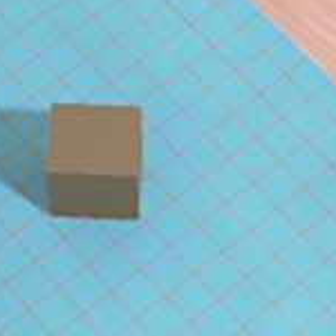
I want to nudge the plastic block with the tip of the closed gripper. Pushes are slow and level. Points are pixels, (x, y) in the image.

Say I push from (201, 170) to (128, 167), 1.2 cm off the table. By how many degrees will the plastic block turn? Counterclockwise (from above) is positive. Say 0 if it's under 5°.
0
